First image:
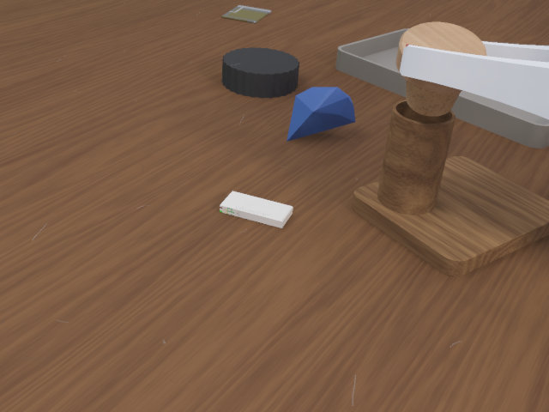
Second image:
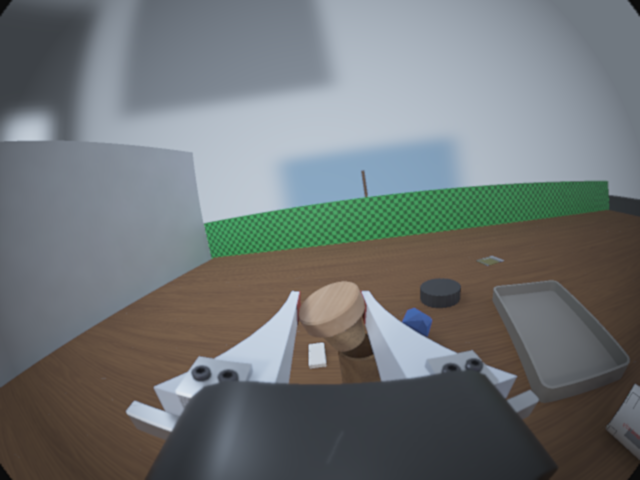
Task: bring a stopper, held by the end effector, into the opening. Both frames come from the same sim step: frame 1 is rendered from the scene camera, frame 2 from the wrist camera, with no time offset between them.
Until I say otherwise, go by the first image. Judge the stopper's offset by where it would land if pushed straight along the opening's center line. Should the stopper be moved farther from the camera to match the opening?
Yes
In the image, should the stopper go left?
Yes
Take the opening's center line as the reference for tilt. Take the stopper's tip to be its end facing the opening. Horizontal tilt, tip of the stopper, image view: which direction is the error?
Left
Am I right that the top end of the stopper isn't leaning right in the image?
No
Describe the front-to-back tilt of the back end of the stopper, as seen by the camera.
Leaning toward the camera
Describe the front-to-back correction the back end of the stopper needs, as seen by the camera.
Leaning away from the camera
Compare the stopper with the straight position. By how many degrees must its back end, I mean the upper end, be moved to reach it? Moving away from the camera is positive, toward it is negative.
+18.2°
